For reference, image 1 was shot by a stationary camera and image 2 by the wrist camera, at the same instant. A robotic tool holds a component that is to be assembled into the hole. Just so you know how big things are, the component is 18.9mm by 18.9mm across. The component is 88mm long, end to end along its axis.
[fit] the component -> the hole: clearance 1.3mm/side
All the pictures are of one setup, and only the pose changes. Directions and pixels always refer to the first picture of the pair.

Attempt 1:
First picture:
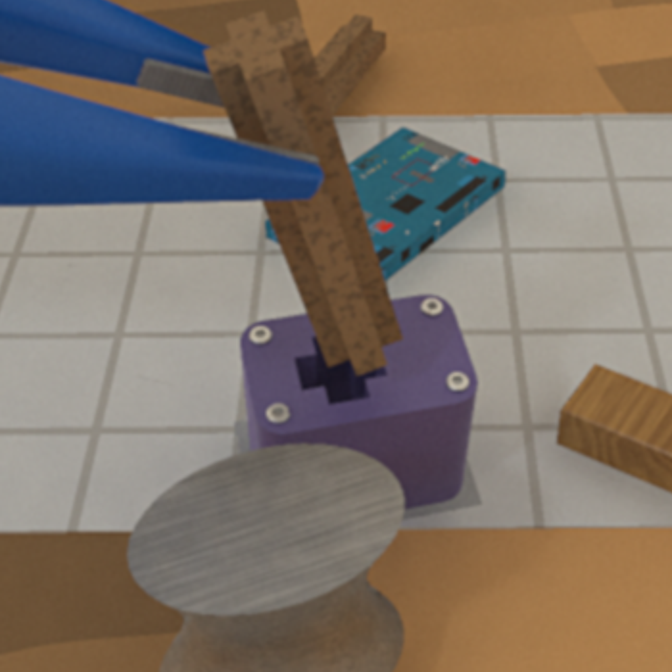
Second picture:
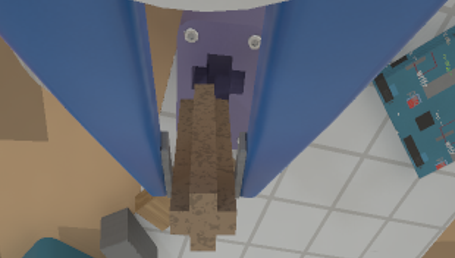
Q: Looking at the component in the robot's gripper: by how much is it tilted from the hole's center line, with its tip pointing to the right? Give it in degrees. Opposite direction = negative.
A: 14
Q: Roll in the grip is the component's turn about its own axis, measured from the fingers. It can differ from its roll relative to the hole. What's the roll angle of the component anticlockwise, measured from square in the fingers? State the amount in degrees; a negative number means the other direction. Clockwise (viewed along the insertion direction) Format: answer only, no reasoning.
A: 0
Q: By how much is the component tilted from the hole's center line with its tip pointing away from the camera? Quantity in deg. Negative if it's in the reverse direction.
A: -2
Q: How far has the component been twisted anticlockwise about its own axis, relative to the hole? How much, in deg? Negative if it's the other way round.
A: 3
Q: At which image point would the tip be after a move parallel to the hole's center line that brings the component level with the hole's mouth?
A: (360, 376)
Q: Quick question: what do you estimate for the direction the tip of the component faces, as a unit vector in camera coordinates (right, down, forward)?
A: [0.21, 0.63, 0.75]

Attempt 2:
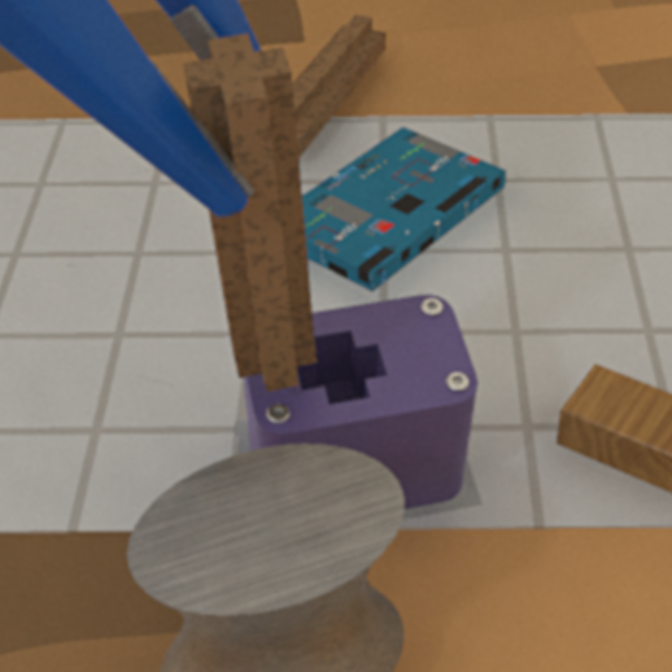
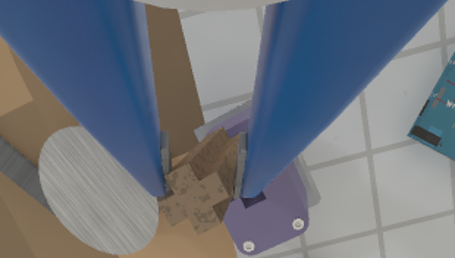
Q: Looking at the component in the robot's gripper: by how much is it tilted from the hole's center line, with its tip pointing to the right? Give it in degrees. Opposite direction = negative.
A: 2
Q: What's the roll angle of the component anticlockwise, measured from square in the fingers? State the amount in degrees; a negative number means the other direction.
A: 30
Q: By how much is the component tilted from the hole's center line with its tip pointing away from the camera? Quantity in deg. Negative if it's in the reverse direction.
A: 0
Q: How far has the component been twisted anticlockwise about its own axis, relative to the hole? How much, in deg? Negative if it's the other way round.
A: 1
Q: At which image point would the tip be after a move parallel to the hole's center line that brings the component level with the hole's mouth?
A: (276, 378)
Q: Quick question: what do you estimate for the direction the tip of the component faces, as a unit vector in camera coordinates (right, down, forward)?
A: [0.01, 0.62, 0.78]
